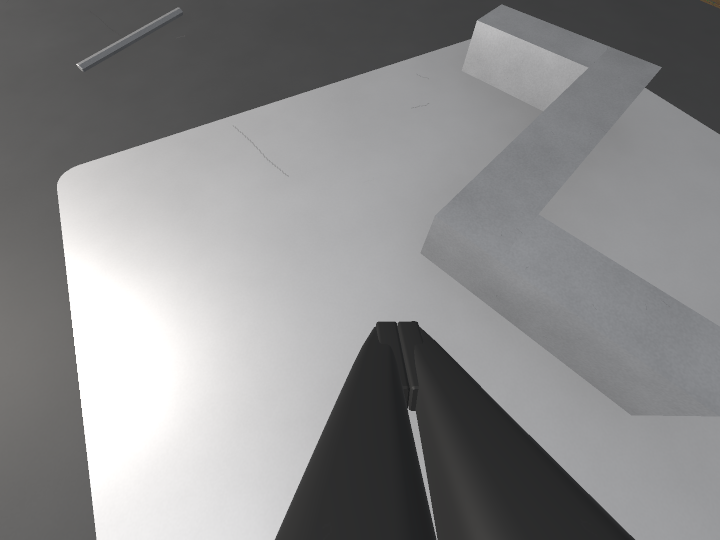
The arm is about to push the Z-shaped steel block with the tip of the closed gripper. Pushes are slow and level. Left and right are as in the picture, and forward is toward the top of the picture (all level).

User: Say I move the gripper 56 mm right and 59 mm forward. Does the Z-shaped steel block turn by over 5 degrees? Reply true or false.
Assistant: false

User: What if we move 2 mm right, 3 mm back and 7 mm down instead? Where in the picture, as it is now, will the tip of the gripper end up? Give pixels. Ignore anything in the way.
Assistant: [400, 343]
